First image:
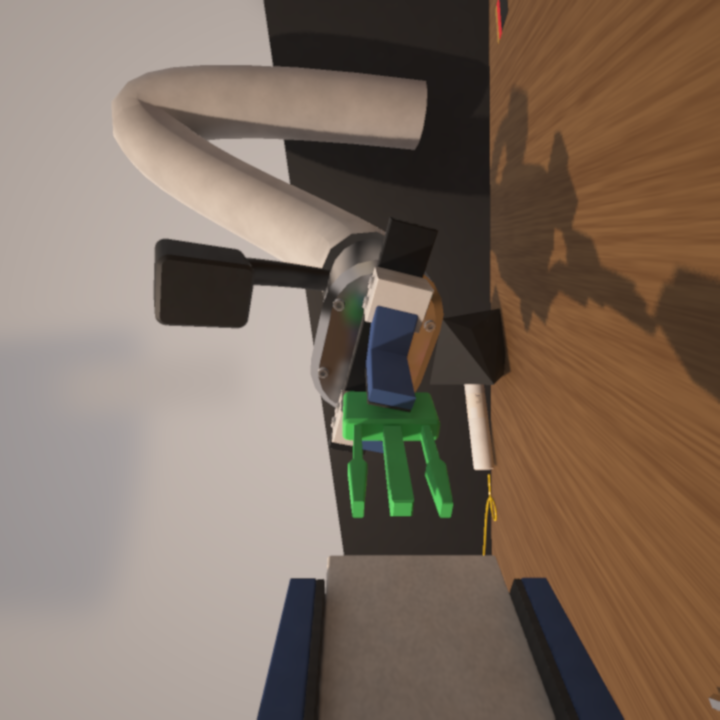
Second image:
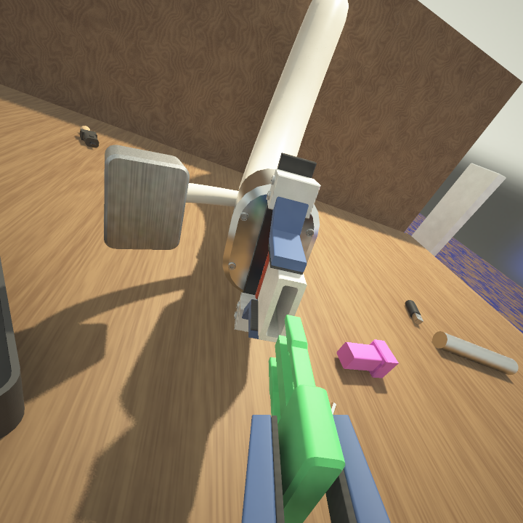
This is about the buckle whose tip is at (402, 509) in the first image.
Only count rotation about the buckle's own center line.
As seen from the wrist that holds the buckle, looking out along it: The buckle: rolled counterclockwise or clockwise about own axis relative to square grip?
clockwise
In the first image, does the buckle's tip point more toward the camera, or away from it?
toward
